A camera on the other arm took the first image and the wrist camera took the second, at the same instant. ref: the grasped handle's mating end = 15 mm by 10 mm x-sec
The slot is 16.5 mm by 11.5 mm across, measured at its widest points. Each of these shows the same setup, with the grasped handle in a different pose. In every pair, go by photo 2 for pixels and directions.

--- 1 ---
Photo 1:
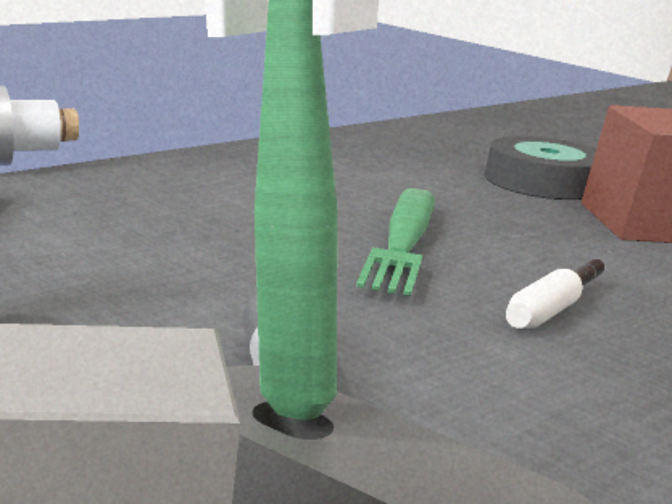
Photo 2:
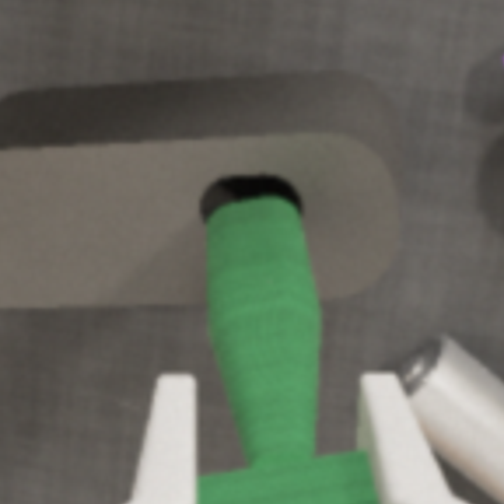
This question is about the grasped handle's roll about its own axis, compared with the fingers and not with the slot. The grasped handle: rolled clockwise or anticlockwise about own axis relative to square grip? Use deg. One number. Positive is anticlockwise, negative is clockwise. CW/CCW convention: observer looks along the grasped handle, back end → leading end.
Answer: 10
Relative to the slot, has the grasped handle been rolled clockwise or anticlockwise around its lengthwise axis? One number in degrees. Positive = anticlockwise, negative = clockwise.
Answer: 4
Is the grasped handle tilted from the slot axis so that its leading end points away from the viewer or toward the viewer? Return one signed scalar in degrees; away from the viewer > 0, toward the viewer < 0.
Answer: 4
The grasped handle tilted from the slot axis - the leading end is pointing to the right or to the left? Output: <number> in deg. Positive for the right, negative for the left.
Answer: -9

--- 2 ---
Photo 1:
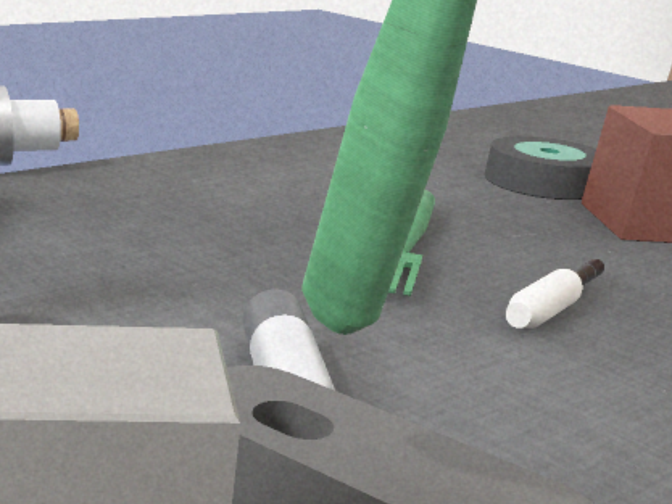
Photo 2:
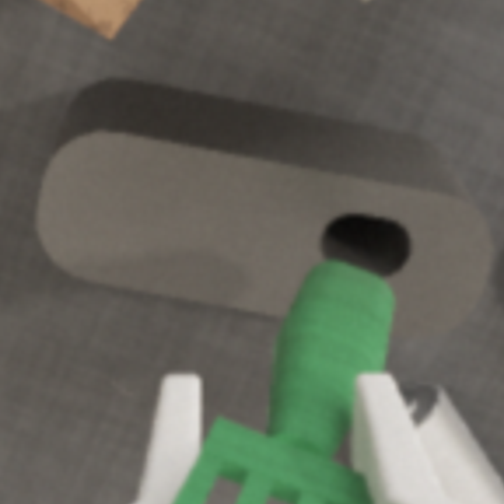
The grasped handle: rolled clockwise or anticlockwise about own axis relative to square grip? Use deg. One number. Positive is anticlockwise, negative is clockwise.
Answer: -20
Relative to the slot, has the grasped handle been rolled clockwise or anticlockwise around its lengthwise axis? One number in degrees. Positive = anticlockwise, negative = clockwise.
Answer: -7
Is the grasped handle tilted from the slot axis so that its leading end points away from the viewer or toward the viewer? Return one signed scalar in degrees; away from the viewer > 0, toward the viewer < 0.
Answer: 13
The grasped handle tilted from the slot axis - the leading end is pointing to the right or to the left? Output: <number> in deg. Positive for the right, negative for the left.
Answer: 7

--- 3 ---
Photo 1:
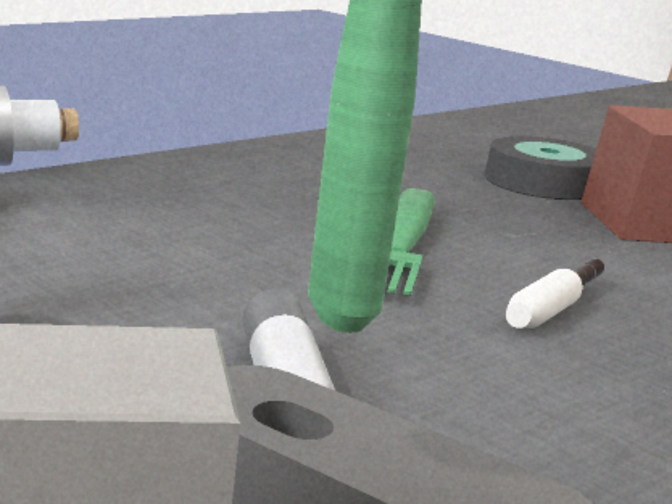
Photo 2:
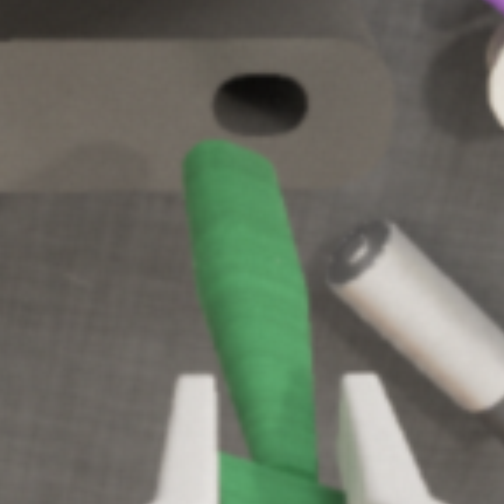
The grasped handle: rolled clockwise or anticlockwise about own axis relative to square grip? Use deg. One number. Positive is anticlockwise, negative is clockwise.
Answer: -26
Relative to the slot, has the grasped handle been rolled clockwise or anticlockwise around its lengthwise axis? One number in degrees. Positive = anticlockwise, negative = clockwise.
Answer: -25
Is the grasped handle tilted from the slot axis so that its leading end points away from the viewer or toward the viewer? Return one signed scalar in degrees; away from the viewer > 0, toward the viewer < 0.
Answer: -1
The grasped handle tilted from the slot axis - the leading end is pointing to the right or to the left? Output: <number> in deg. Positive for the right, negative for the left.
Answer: -2

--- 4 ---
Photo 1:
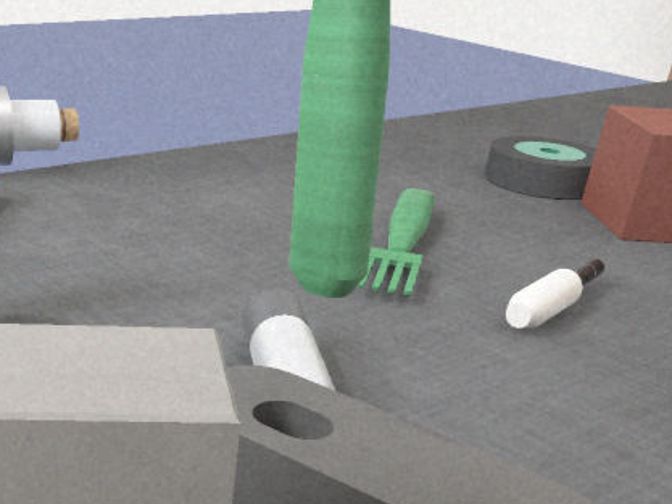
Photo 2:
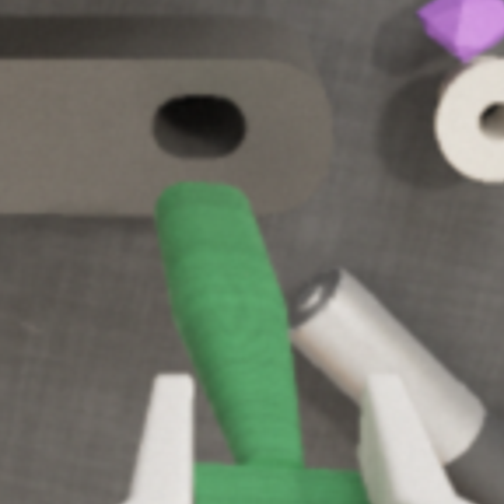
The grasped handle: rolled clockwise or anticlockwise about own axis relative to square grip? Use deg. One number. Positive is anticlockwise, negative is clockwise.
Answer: -8
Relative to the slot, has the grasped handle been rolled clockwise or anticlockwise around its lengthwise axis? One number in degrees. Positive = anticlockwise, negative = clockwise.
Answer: -8
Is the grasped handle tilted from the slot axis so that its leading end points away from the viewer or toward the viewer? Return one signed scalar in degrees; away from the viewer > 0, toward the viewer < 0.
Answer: -3
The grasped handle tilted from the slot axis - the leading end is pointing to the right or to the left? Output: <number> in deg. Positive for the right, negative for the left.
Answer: -6

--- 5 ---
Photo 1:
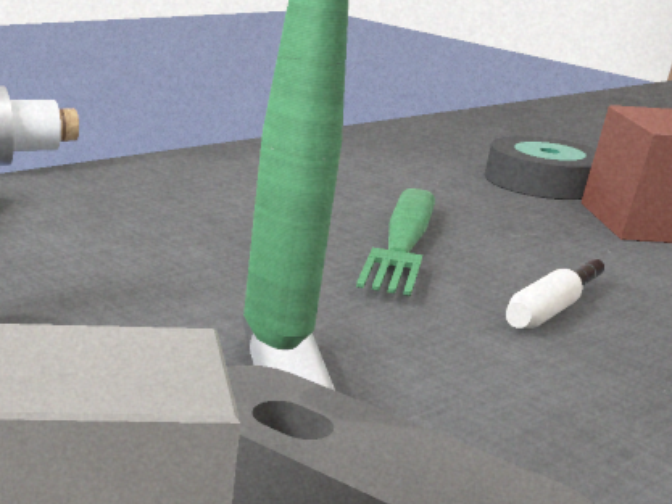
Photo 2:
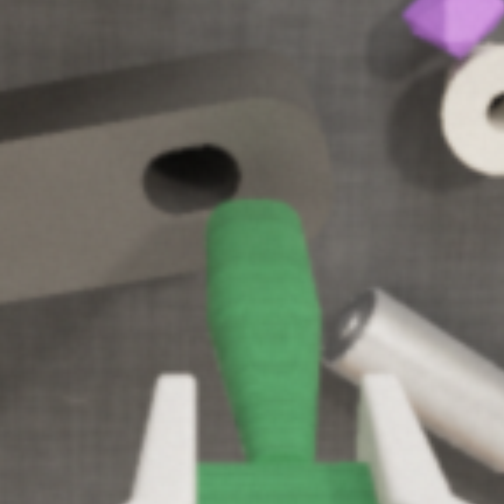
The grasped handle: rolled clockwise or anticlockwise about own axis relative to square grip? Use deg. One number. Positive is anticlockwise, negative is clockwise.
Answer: 0
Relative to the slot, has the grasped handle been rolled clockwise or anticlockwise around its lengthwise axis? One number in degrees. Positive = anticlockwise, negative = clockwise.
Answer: -11
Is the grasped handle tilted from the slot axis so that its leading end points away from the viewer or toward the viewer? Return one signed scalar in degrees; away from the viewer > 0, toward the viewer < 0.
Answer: 0
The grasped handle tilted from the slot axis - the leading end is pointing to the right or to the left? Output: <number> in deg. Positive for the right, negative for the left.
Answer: 0

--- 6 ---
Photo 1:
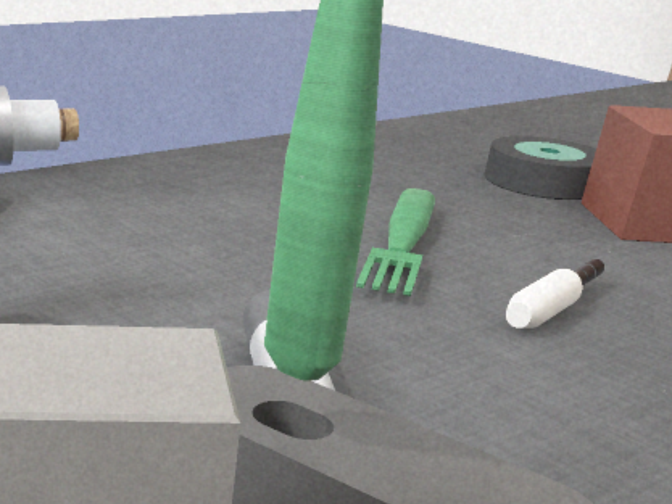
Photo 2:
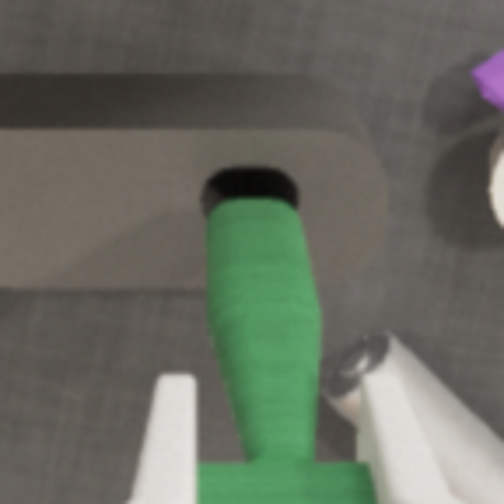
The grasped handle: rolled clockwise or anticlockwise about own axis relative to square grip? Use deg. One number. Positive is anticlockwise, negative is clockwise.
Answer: 0
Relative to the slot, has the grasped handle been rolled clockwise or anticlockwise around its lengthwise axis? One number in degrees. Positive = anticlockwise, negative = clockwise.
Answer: 0
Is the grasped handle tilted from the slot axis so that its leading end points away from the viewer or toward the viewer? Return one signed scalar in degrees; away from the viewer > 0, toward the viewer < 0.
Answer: 0
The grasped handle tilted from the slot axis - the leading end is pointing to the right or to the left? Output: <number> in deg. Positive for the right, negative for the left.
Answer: 0
